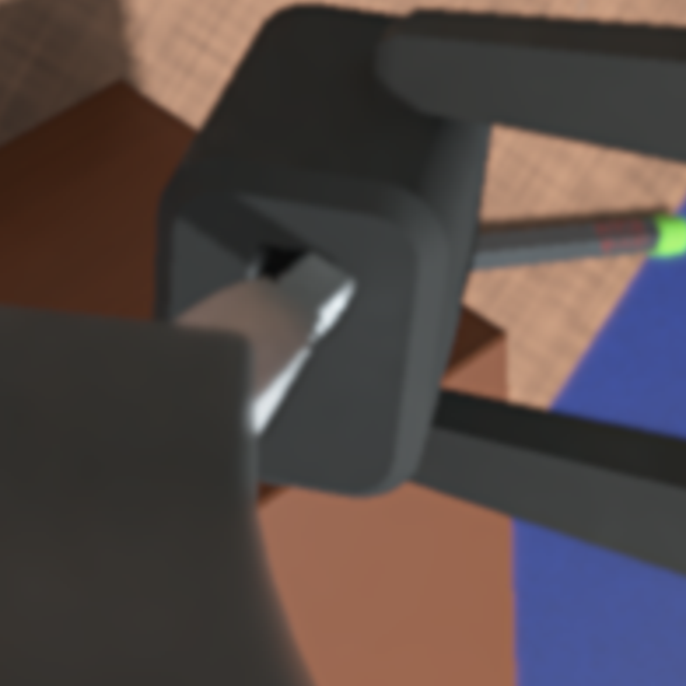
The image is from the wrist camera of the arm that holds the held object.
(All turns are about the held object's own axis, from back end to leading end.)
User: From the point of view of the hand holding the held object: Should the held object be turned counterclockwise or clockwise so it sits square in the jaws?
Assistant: Counterclockwise

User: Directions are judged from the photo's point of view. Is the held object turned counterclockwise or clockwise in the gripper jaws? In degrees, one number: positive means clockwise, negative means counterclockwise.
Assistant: 21
